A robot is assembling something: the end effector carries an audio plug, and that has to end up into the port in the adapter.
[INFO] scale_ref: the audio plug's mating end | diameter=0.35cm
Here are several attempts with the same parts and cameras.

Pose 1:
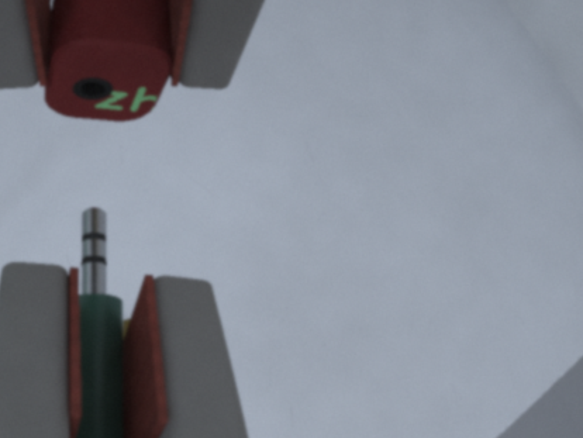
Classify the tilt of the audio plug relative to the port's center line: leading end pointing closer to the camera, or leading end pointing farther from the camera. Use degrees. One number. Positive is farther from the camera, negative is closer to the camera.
0.0
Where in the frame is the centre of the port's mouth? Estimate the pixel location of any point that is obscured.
[92, 88]

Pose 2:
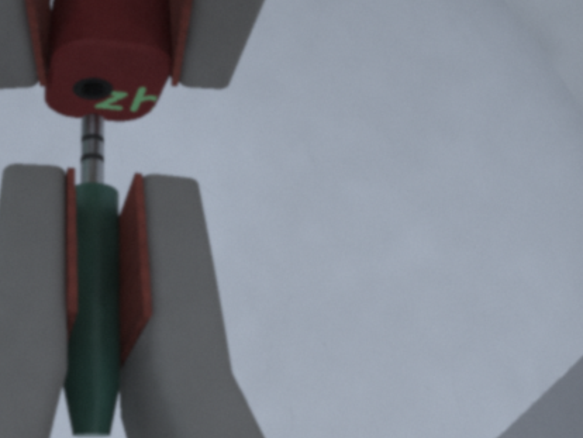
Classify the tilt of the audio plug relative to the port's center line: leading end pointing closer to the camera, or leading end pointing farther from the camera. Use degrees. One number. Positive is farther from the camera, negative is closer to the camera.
0.0
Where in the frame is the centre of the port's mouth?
[92, 88]

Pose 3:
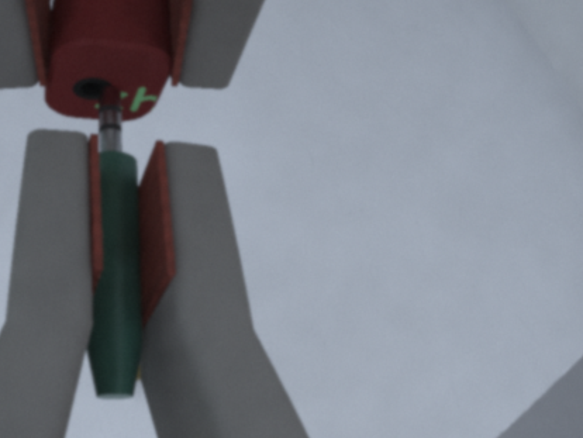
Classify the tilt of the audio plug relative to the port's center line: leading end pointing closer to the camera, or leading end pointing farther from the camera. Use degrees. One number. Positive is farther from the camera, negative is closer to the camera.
-0.7
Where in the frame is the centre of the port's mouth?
[92, 88]

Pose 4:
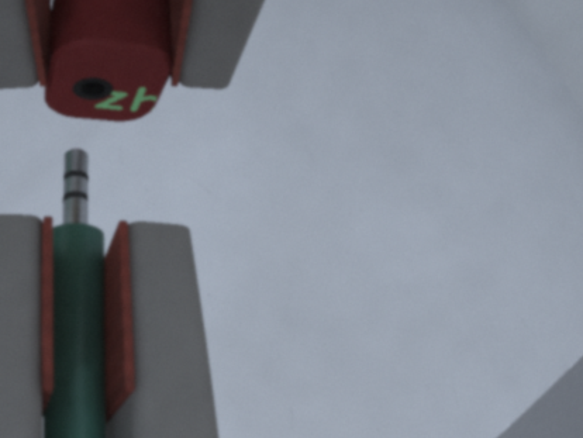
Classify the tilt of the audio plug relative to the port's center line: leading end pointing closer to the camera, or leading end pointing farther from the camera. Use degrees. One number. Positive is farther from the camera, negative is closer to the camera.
4.1
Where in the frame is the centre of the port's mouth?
[92, 88]

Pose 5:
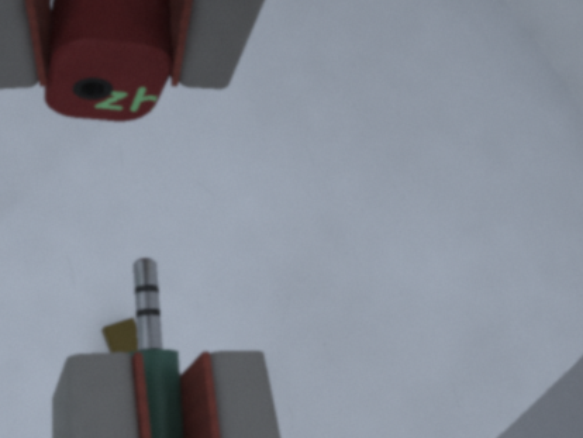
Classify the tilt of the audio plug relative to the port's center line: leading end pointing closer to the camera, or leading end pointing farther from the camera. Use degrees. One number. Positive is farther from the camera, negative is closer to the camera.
-4.1
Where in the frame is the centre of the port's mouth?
[92, 88]

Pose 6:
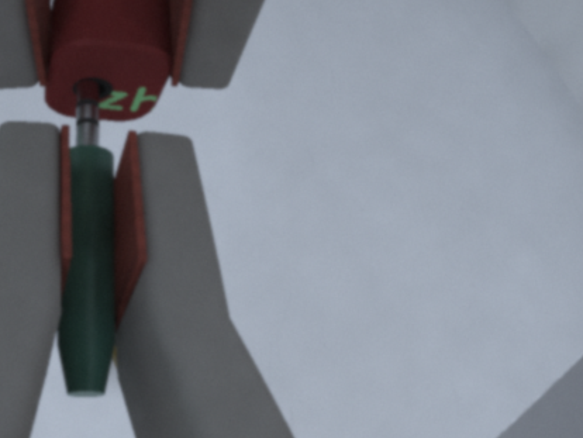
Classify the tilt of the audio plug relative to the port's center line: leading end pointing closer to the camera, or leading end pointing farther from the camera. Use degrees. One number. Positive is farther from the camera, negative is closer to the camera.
-0.2
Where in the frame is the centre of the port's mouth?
[92, 88]

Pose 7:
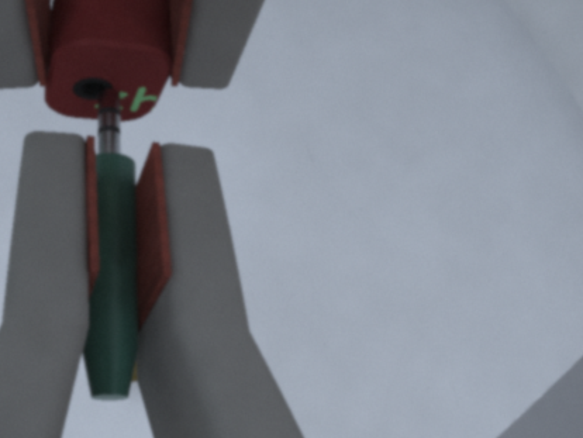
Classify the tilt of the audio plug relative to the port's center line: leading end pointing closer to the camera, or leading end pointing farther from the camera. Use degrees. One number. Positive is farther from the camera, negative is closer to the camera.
0.0
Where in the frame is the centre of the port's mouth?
[92, 88]
